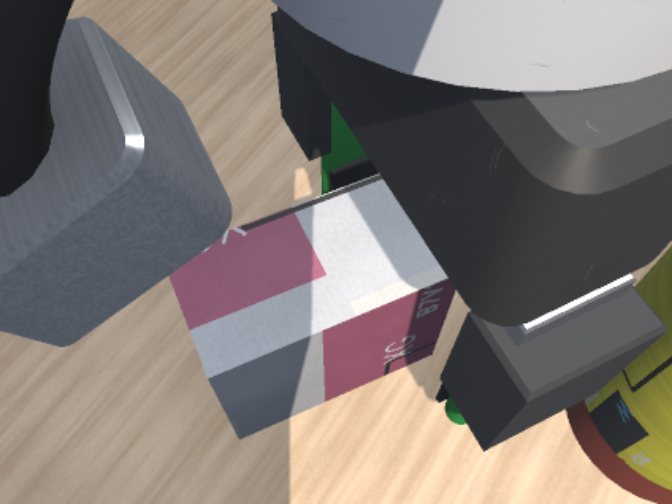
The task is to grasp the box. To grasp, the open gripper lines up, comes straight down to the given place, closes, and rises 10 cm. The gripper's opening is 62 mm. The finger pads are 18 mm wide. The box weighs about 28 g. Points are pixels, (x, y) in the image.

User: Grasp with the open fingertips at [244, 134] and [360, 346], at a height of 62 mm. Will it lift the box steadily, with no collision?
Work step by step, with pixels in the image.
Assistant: Way in: clear.
Between the pads: nothing. They close 10 mm short of it.
Answer: No.
